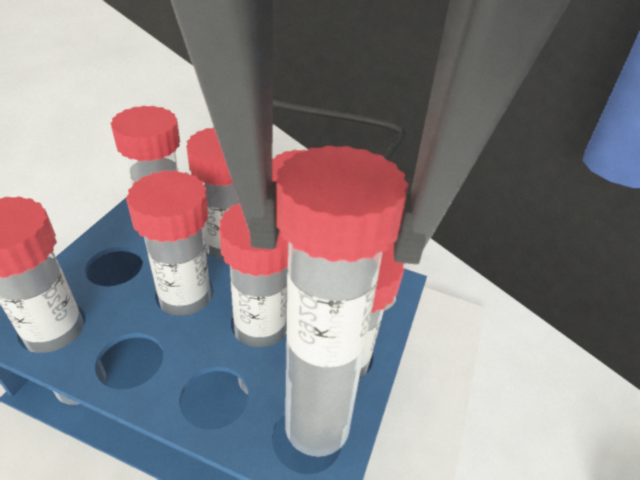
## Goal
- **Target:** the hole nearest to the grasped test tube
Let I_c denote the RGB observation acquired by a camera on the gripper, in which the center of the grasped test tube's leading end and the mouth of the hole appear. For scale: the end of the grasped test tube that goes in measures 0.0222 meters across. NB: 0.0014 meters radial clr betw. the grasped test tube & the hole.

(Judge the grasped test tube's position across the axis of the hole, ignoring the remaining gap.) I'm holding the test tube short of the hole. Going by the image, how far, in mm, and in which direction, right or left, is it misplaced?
2.8 mm, right
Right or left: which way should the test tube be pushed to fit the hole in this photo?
It should be pushed to the left.
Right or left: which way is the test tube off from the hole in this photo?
It's off to the right.
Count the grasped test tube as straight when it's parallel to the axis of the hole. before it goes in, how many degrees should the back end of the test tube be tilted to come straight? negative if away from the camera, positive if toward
+4°
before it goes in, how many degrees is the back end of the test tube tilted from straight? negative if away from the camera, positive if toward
-4°
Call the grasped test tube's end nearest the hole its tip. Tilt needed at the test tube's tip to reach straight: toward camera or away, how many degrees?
Away, 4°
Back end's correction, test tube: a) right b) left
a
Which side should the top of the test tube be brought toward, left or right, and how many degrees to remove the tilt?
Right, 2°
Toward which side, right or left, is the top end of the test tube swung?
left
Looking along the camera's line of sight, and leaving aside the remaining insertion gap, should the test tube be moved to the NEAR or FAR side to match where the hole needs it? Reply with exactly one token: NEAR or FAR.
NEAR
